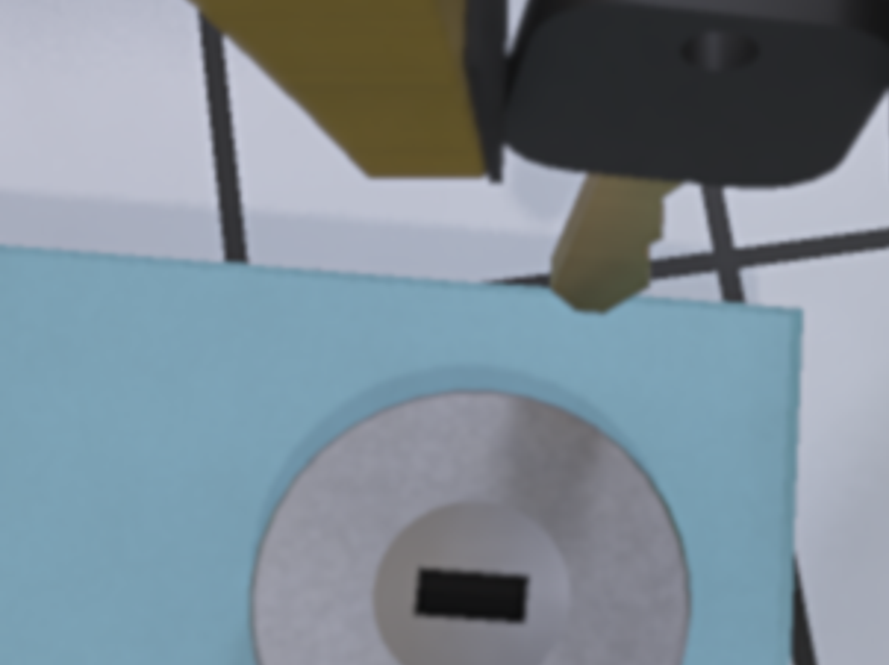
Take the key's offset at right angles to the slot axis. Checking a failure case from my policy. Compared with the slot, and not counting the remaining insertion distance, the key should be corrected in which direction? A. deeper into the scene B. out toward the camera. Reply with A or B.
B

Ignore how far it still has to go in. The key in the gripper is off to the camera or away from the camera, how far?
Away from the camera, 19 mm.

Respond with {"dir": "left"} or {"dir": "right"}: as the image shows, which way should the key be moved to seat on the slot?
{"dir": "left"}

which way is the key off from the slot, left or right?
right

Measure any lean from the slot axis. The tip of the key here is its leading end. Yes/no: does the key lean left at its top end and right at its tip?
no

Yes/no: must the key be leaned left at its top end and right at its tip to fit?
yes

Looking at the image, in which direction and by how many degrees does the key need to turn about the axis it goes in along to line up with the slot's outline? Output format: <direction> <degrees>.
clockwise 3
